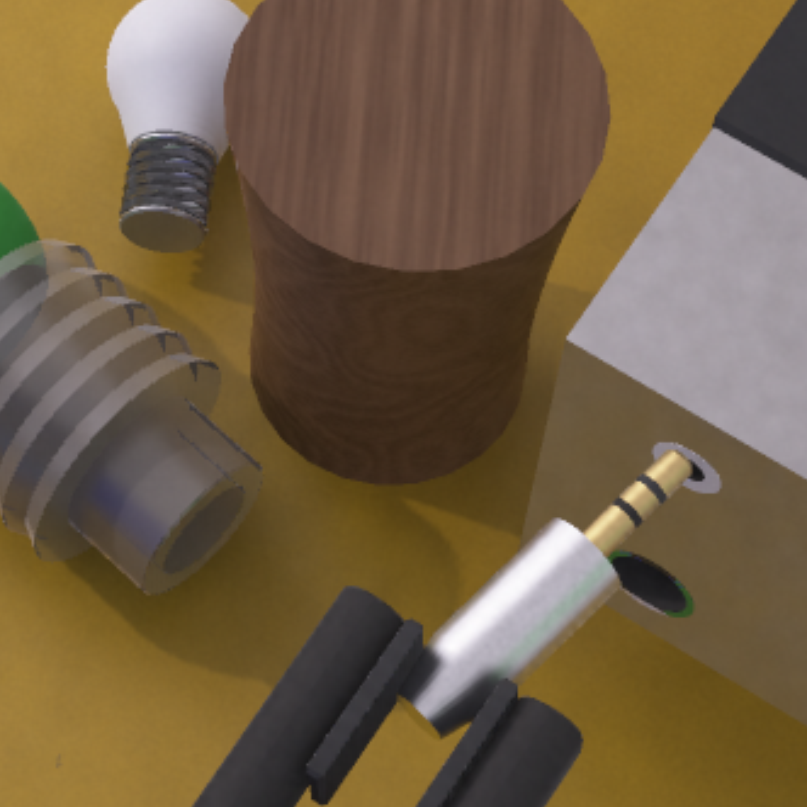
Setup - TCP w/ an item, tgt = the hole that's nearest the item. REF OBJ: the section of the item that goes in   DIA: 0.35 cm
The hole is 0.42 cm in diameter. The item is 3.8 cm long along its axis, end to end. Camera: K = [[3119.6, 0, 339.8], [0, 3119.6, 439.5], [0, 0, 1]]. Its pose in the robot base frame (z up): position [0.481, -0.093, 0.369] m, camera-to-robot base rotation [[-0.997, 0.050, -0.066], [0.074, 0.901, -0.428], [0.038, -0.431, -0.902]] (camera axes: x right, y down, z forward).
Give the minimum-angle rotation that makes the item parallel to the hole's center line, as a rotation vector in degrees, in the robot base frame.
[6, -4, 12]
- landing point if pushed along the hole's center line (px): [696, 437]

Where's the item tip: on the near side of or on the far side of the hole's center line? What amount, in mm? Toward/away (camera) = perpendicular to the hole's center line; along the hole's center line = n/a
7.2 mm to the near side

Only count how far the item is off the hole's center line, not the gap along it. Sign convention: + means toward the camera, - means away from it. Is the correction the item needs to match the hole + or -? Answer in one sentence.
The correction is -.
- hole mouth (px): [686, 467]

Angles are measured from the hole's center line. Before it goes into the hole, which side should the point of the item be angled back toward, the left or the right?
It should be angled back toward the left.

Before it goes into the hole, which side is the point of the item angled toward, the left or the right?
It's angled toward the right.
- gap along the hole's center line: 2.8 mm

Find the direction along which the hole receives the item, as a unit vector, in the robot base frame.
[-0.60, -0.80, 0.00]
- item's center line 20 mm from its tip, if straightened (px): [580, 611]

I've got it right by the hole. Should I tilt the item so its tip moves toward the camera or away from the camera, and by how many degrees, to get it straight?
Tip away from the camera, 9°

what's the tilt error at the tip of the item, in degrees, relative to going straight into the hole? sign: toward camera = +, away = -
+9°

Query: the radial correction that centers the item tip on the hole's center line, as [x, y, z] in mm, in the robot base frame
[0.0, 0.0, -7.3]
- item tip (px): [682, 458]

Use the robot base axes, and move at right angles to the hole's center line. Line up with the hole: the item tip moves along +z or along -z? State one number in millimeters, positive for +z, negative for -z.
-7.3
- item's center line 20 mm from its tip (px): [544, 594]
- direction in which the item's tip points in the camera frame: [0.71, -0.67, 0.21]
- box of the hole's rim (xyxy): [669, 454, 704, 481]
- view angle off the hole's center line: 64 degrees
